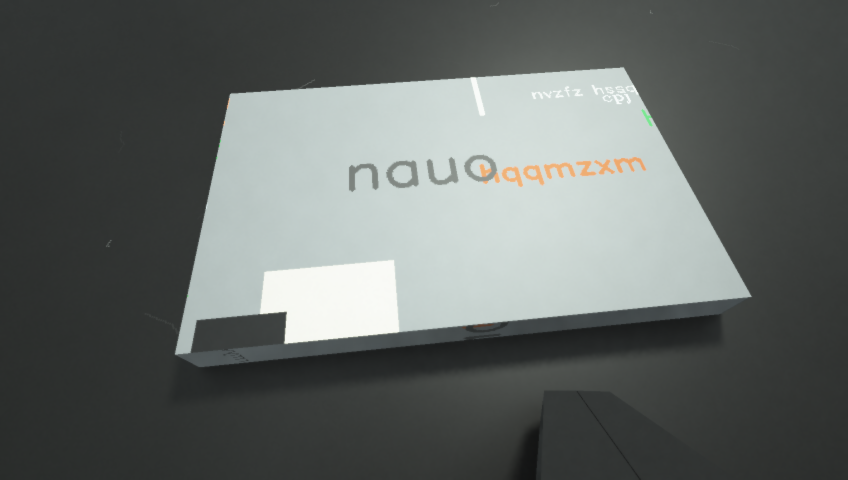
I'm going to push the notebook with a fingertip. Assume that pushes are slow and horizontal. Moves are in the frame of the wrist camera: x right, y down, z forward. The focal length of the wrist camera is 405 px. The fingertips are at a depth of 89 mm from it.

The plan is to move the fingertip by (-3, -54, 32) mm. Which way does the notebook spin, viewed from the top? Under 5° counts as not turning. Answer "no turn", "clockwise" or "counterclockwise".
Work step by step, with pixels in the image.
The push goes from (572, 402) to (521, 177).
In the image, it goes mostly up.
The center of mass is at (448, 191).
The push's line passes right of the center of mass.
Pushing up, right of the center of mass, turns it counterclockwise.
Answer: counterclockwise

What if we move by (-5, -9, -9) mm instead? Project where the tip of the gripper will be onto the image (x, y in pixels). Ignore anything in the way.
(563, 376)
